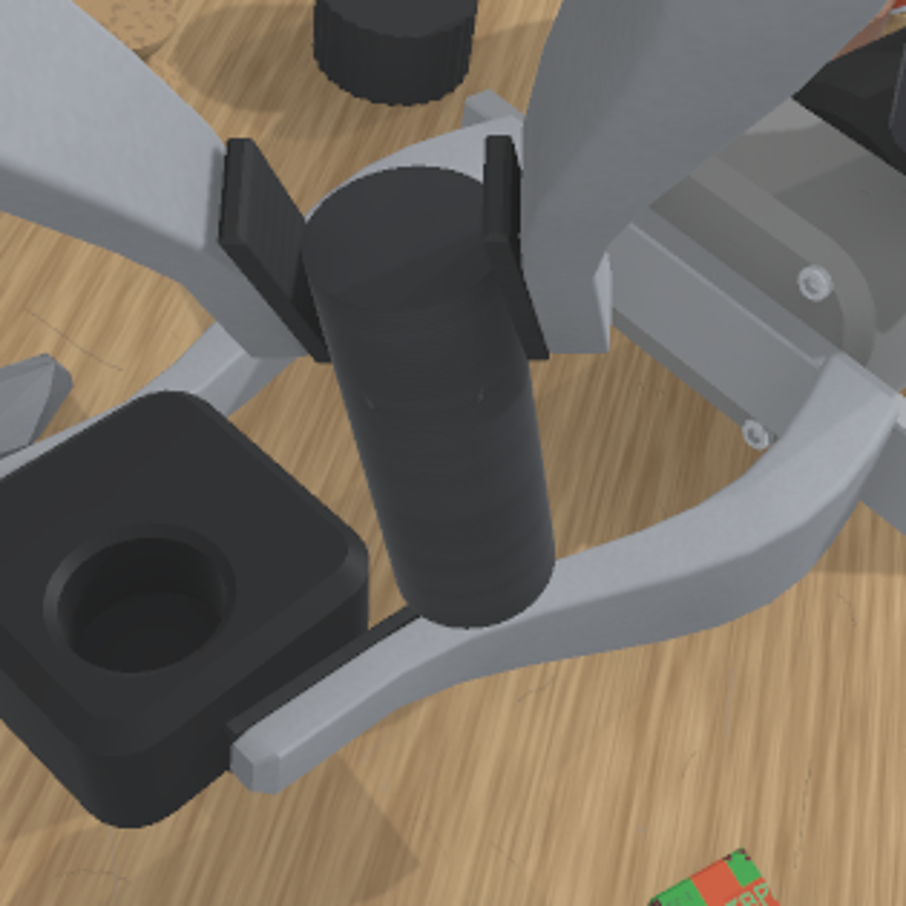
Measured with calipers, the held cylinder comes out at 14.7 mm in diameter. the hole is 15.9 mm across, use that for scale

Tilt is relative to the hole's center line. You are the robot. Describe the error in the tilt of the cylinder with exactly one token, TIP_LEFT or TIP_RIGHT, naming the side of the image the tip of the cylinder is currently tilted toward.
TIP_RIGHT
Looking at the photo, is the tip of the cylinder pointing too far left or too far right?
It's pointing too far right.
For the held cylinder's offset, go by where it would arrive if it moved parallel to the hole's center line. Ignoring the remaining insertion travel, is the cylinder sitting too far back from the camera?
No.
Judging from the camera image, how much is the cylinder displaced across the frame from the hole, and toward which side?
30.7 mm toward the right
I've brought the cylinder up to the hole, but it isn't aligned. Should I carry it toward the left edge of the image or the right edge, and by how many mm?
The left edge, 30.7 mm
